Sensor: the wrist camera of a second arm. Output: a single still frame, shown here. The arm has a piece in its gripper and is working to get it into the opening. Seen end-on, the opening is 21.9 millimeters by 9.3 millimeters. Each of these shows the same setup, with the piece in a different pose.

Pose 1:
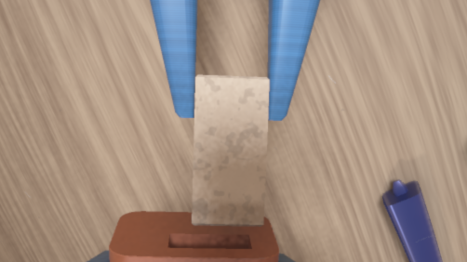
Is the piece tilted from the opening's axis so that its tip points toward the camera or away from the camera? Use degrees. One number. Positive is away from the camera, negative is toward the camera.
-9

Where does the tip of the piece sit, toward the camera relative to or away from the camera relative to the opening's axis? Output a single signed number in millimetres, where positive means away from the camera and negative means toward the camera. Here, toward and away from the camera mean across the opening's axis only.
2

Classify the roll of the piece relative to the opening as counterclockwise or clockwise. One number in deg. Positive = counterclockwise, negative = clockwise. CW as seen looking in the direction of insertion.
0

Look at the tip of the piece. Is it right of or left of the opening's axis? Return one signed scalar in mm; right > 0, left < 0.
4

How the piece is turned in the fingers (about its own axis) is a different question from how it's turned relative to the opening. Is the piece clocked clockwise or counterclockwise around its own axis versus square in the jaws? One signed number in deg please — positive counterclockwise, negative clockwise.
0
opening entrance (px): (209, 241)
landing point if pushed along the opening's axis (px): (226, 239)

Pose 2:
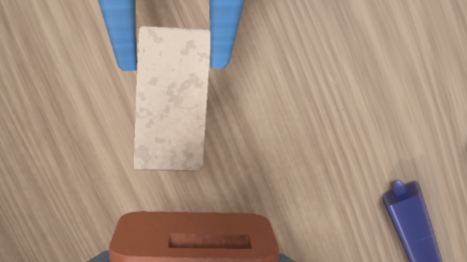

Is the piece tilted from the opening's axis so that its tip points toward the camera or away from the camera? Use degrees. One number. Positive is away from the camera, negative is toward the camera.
0

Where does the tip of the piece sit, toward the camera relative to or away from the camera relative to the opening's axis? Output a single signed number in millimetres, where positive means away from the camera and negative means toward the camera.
13

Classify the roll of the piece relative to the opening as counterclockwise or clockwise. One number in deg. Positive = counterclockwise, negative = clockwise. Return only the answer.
7

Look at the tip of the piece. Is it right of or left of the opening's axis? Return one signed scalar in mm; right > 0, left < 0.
-12

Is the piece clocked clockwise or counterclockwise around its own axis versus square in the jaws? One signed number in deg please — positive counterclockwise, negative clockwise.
7
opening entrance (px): (209, 241)
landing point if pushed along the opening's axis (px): (167, 222)

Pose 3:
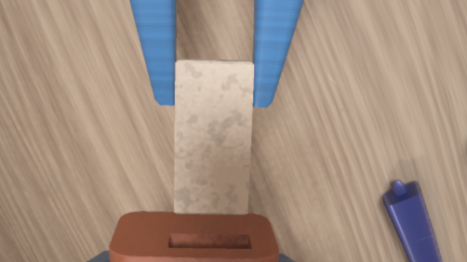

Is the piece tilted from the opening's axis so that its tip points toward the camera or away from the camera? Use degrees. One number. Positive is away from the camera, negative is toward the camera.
0

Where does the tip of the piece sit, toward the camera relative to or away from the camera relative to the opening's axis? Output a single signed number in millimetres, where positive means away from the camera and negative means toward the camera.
0

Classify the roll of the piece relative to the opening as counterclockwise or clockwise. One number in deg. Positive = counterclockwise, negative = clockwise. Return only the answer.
0

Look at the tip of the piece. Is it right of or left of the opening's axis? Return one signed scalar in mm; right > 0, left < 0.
0

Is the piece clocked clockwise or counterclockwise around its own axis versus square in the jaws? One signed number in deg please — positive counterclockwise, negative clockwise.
0
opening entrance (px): (209, 241)
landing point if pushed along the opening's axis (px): (209, 241)

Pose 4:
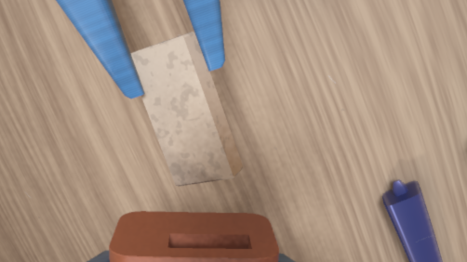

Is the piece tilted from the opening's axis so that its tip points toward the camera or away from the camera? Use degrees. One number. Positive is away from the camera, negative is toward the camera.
1

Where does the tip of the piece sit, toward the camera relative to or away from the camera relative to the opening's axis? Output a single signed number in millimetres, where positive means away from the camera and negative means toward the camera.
9

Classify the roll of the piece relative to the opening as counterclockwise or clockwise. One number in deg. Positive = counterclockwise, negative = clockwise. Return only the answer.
-30

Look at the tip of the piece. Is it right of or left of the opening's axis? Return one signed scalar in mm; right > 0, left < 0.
-1

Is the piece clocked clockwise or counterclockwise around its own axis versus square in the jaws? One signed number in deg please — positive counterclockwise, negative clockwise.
-28
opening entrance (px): (209, 241)
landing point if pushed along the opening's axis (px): (208, 228)

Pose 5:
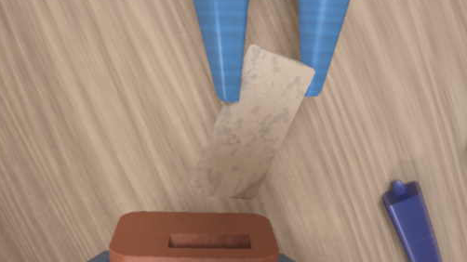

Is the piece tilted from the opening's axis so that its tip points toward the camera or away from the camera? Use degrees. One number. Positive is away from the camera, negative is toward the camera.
3

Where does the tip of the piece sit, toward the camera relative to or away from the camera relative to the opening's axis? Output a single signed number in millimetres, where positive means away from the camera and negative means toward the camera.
3

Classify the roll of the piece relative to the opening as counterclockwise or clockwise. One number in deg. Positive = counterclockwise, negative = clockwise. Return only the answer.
36

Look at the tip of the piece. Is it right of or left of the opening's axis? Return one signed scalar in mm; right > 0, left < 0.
3

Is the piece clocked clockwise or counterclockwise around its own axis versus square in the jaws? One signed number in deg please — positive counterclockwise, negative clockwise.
4
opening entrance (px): (209, 241)
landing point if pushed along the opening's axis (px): (220, 237)
